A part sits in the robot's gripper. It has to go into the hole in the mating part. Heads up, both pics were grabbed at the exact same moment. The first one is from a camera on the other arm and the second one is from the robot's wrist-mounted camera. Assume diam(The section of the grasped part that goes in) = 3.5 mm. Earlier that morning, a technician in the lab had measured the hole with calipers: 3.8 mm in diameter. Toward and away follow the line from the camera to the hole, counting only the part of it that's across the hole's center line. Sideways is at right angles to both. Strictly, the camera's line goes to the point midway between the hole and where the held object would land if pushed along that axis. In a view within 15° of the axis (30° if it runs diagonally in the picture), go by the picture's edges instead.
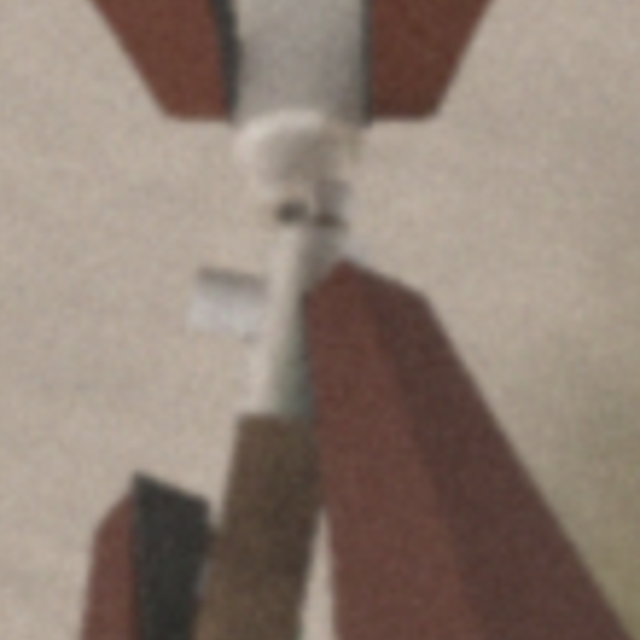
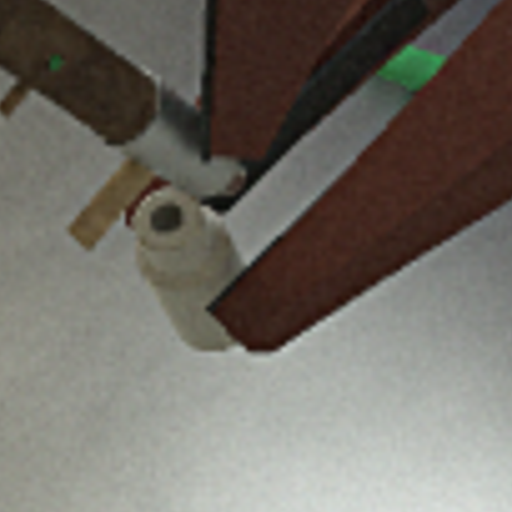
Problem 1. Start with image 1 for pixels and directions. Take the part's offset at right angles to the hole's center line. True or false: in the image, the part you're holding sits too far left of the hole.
False

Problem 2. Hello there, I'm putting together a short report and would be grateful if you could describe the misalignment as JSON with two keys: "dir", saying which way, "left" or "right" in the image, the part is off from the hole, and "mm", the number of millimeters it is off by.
{"dir": "right", "mm": 3.0}

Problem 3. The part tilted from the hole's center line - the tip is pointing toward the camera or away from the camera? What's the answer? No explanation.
toward

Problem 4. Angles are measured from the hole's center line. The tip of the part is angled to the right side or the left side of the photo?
It is angled to the right side.

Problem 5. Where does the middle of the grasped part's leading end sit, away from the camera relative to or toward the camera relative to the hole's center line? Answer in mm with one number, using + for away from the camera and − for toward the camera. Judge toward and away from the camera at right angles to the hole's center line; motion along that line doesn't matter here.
-7.5
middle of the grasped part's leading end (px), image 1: (334, 186)
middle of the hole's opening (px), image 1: (297, 214)
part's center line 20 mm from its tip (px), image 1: (286, 434)
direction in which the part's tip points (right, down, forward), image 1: [0.17, -0.91, 0.39]
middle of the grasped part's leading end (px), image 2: (232, 181)
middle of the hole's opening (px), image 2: (167, 218)
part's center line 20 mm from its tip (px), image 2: (123, 104)
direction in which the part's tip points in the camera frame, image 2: [0.56, 0.40, 0.72]
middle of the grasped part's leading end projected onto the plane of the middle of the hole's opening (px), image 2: (238, 193)
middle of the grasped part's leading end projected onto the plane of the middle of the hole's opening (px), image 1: (335, 158)
